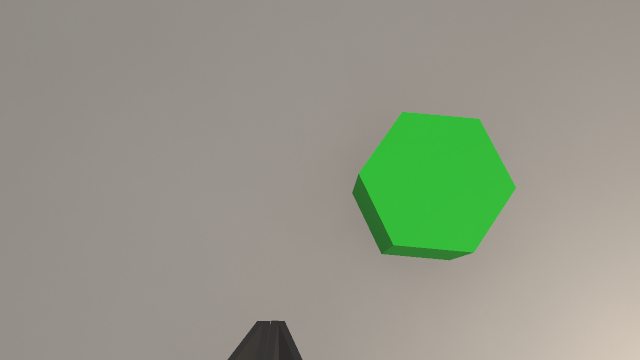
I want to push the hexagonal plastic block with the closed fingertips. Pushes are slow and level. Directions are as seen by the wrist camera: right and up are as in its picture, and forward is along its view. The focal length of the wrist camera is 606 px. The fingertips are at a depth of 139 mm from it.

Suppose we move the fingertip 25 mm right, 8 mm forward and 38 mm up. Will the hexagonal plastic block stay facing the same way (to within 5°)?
No.

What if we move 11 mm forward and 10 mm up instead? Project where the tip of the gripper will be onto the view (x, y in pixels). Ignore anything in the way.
[275, 297]
